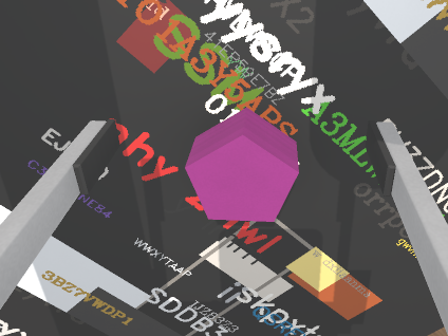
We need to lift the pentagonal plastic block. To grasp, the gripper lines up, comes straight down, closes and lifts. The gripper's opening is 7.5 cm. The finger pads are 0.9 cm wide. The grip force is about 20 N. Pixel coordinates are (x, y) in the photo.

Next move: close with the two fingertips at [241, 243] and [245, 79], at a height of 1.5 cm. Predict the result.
It's held firmly, and lifts cleanly.
